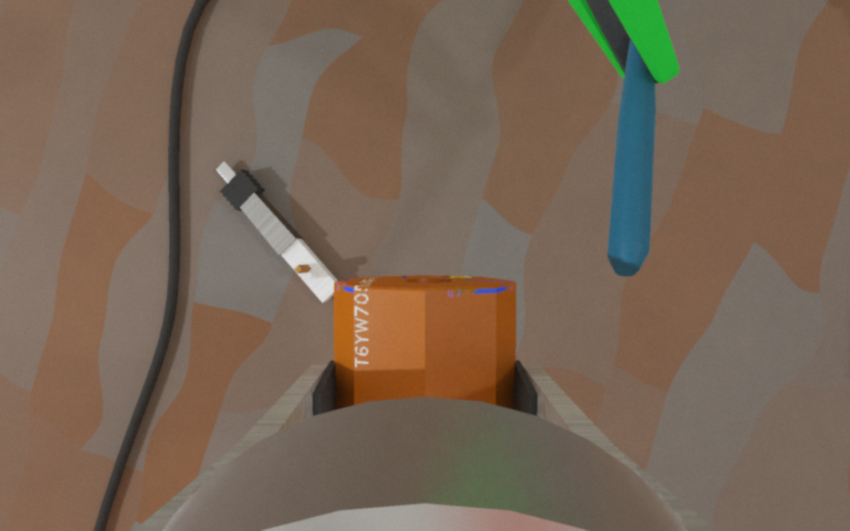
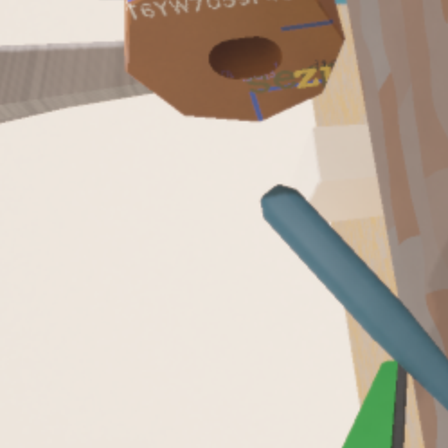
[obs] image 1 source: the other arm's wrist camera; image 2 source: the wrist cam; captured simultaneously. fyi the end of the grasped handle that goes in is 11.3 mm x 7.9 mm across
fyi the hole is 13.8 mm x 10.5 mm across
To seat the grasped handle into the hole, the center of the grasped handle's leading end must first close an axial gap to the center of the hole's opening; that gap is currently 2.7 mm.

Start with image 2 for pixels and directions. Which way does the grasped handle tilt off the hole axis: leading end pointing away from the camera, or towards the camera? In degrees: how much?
9° towards
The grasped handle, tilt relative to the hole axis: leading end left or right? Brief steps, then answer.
Leading end at (270, 193)
50 mm back along its center line: (403, 337)
If it were straight, that would be at (299, 385)
The difference has a component of 113.4 px right
At about 4.37 px/mm, that's 113.4 / 4.37 = 25.9 mm
Its back end leans asin(25.9 / 50) = 31° that way, so its leading end points left
=> left
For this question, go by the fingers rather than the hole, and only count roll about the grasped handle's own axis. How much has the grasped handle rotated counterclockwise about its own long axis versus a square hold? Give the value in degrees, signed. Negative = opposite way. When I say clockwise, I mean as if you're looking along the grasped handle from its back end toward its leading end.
-10
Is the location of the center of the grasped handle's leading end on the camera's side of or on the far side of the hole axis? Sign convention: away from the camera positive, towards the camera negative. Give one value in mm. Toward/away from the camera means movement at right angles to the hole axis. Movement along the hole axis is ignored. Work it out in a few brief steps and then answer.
Image 2: leading end at (270, 193), hole at (246, 58)
Image 1: leading end at (627, 269), hole at (428, 280)
Let g be the gap along the axis, d the offset away from image 2's camera, and s the offset to the right in image 2
s ≈ 0.9 mm
In image 2 it looks 33.6 mm out along the axis: 0.7 g + 0.71 d = 33.6
In image 1 it looks 2.5 mm out along the axis: 1.0 g - 0.01 d + 0.07 s = 2.5
Solving: g = 2.9 mm, d = 44.5 mm
=> 44.5
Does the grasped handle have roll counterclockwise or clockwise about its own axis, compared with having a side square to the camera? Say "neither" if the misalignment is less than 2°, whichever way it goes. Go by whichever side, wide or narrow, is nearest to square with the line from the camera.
clockwise
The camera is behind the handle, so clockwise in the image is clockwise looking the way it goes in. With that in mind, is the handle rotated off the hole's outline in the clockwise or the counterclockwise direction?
It's rotated off in the counterclockwise direction.
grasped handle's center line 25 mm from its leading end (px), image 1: (632, 178)
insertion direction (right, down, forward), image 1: [0.00, 1.00, 0.05]
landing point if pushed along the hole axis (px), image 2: (269, 184)
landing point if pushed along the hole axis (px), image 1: (626, 281)
